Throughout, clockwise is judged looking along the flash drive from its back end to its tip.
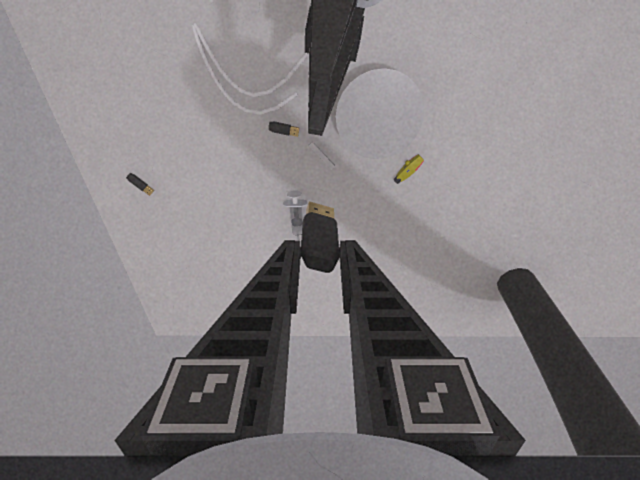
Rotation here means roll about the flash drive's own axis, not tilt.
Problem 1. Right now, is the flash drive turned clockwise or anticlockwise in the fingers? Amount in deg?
clockwise, 17.9°
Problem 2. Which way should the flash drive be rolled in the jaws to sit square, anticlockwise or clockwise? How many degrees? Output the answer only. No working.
anticlockwise, 17.9°
